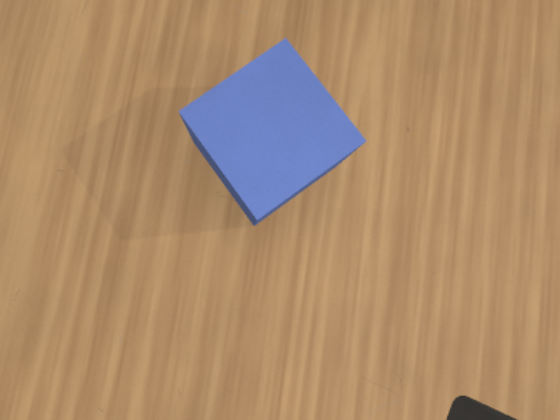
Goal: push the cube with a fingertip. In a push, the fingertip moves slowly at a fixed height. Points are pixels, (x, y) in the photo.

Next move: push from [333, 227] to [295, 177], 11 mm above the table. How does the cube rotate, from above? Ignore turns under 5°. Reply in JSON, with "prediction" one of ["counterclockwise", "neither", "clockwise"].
{"prediction": "neither"}
